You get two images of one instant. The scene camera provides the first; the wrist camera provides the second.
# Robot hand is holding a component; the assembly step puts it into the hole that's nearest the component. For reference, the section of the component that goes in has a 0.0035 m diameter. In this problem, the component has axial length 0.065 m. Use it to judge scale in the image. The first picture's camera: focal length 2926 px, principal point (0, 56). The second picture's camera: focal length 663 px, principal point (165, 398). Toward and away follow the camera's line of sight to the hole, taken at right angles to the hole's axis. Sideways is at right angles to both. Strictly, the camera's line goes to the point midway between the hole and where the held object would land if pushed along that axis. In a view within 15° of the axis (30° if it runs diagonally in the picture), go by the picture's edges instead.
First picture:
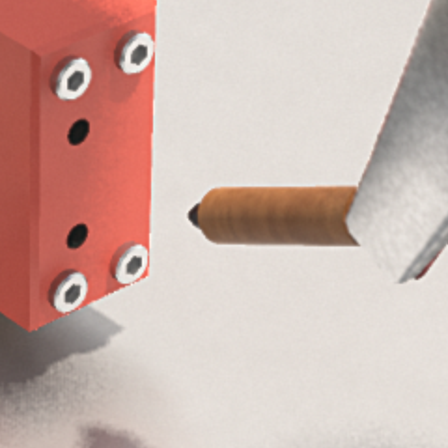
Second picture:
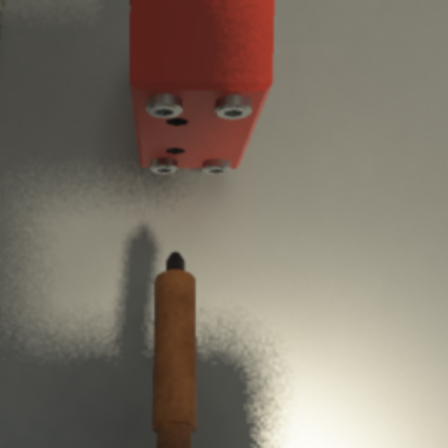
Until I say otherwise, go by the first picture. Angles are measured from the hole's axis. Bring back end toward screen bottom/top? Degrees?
Toward screen bottom, 19°

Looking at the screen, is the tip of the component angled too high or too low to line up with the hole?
Too low

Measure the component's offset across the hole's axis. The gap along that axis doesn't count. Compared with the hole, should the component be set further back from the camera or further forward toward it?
Further forward

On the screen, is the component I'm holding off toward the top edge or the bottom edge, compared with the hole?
bottom

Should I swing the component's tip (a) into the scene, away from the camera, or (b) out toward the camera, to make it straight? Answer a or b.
b
